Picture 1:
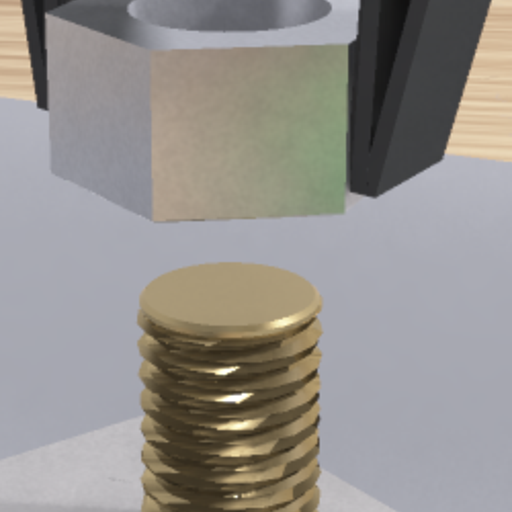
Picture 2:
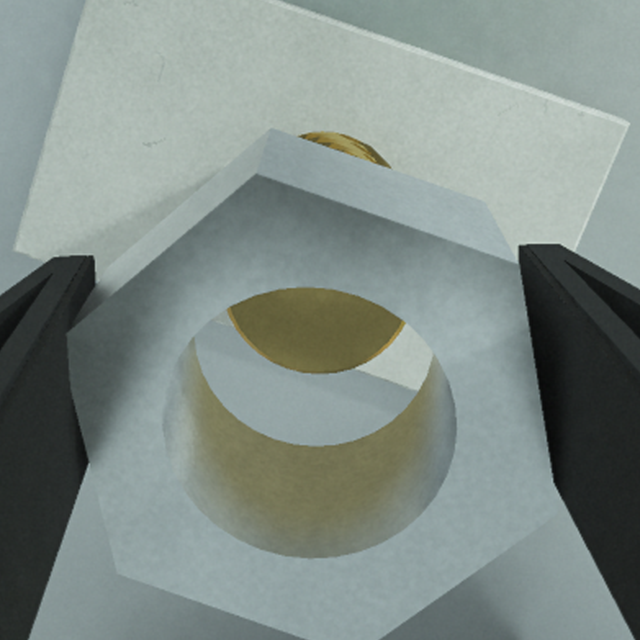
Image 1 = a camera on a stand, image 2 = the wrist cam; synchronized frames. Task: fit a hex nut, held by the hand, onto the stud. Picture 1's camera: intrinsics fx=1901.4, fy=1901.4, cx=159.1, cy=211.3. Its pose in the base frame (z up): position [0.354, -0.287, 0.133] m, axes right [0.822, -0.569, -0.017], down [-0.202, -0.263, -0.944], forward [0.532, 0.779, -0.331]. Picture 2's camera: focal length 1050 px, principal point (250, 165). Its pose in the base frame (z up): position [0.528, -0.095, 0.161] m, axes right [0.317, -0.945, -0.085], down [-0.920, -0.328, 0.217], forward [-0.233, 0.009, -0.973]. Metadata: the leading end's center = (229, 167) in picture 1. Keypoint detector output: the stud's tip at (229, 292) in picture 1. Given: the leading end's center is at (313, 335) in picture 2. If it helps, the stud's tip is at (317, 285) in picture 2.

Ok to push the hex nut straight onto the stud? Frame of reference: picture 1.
Yes. It's lined up and straight, so guide it straight on.
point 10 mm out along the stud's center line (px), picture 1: (229, 218)
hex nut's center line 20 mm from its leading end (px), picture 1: (229, 10)
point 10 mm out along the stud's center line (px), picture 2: (315, 315)
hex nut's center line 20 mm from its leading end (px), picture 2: (308, 424)
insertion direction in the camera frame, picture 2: [0.08, -0.22, 0.97]
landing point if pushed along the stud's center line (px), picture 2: (317, 283)
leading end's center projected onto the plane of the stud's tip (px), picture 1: (230, 291)
